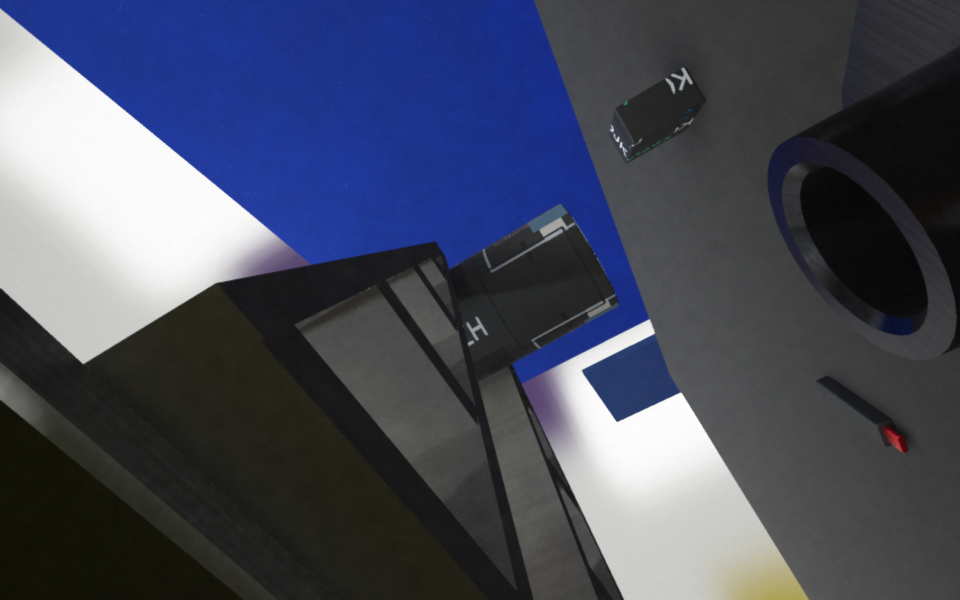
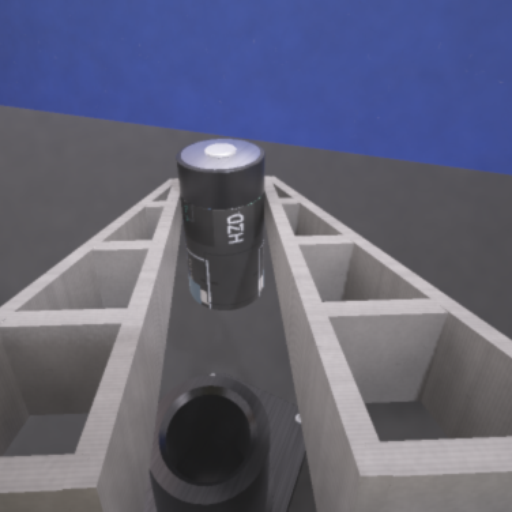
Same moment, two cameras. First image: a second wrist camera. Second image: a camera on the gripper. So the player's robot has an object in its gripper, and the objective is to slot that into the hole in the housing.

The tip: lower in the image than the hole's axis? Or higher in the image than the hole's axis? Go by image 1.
higher
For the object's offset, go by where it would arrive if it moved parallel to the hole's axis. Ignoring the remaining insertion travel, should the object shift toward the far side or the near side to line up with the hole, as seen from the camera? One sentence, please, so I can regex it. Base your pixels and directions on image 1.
It should shift toward the near side.
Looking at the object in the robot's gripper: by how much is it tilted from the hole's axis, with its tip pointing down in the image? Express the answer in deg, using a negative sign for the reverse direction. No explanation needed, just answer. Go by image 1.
-1.3
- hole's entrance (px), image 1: [844, 249]
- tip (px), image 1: [590, 253]
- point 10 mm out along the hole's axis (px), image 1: [784, 278]
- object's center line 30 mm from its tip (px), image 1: [474, 319]
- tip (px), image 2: [226, 284]
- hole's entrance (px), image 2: [208, 430]
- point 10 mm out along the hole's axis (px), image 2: [206, 410]
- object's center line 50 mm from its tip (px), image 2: [220, 152]
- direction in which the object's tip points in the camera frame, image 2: [0.03, 0.89, 0.45]
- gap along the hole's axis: 34.2 mm
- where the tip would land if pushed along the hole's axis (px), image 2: [228, 352]
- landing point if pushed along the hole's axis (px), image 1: [737, 174]
